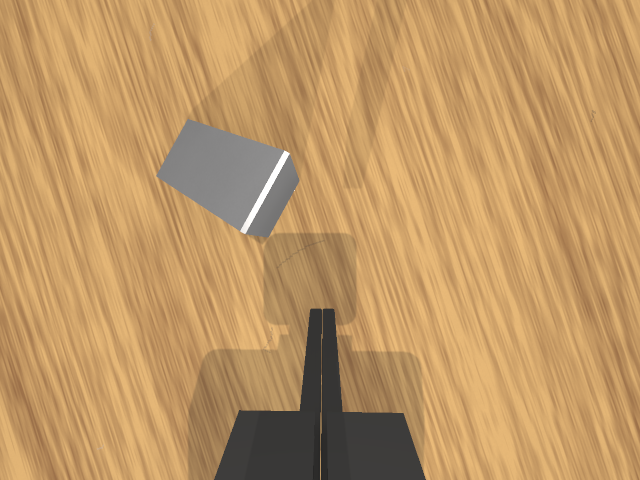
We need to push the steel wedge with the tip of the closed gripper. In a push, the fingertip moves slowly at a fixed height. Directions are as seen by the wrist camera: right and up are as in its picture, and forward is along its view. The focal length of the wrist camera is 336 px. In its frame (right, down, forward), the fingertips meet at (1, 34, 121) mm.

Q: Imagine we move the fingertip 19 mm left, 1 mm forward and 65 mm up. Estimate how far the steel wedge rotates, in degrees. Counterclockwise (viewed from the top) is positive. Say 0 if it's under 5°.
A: 28

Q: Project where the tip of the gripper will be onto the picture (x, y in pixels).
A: (269, 155)

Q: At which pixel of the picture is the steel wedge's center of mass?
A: (236, 181)

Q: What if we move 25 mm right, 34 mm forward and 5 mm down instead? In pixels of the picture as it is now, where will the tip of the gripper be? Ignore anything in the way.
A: (375, 323)
